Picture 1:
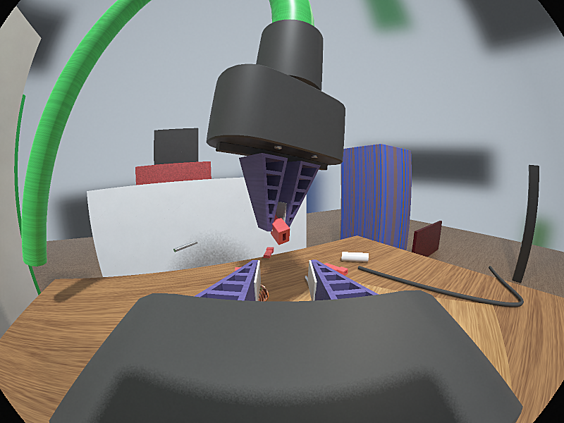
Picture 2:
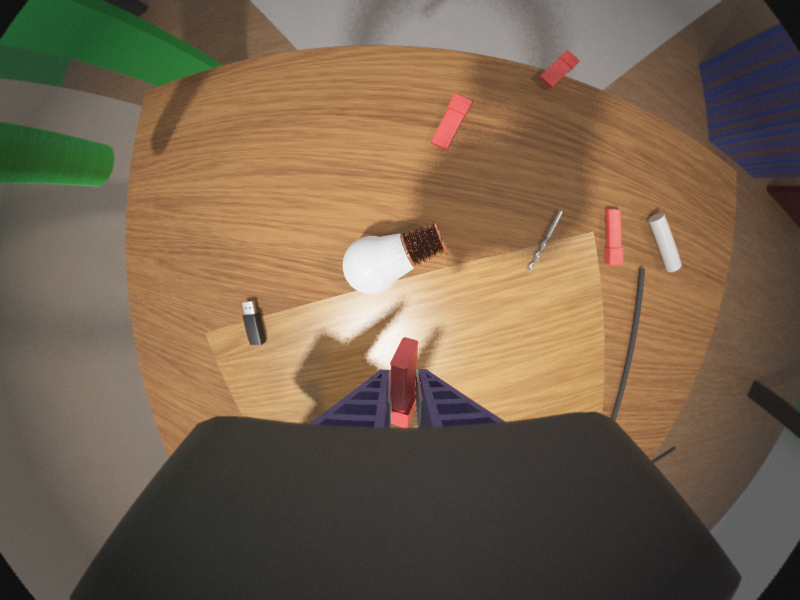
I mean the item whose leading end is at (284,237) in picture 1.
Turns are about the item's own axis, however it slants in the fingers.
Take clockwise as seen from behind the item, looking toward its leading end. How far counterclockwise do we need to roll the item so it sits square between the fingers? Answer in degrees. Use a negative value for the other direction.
21
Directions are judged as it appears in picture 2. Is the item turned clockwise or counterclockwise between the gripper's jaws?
Clockwise
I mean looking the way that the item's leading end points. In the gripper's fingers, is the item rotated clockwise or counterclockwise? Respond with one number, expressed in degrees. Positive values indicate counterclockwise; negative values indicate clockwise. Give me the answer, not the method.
-21
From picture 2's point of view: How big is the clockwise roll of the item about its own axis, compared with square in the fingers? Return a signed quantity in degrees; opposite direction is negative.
21
